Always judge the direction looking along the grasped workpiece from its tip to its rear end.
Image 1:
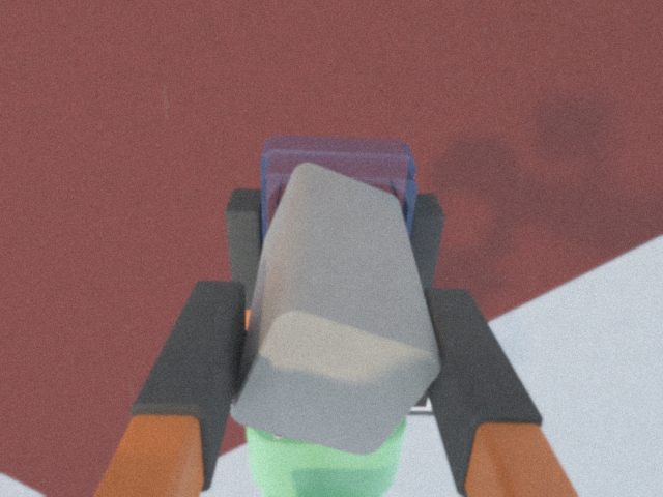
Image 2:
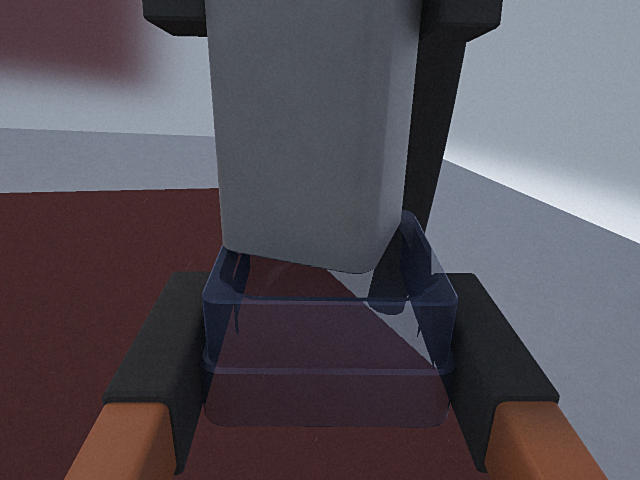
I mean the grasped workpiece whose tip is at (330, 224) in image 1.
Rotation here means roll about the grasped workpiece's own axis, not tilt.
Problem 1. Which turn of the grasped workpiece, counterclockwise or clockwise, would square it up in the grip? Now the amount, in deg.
21 degrees clockwise
